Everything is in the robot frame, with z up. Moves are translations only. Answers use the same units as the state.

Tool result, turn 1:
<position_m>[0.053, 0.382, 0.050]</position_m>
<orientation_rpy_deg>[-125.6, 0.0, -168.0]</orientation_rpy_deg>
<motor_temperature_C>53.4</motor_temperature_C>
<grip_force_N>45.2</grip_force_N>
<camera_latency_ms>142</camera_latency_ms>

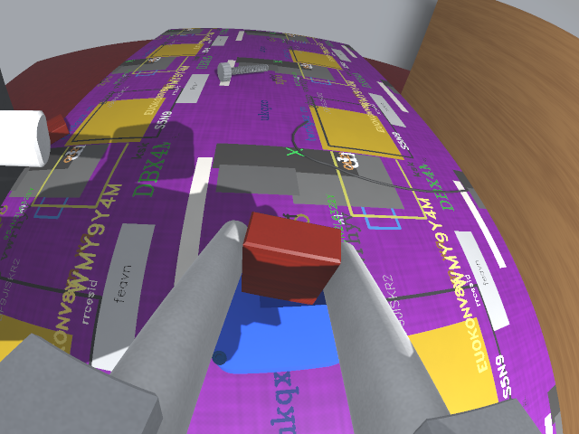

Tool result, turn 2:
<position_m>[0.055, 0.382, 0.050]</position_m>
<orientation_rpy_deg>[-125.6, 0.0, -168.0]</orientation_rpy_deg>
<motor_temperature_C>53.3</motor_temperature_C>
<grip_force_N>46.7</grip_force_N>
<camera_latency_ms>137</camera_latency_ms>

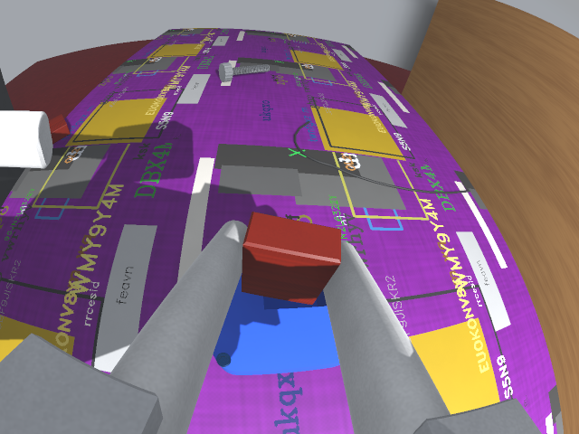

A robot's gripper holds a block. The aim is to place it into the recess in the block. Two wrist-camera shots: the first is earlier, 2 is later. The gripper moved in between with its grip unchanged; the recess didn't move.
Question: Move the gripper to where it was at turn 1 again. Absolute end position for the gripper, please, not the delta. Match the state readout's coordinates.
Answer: [0.053, 0.382, 0.050]
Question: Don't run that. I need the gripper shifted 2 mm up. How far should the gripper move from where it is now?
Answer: [0.000, 0.000, 0.002]
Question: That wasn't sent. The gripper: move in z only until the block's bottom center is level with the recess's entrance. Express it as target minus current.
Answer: [0.000, 0.000, -0.012]
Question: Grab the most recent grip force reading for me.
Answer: 46.7 N
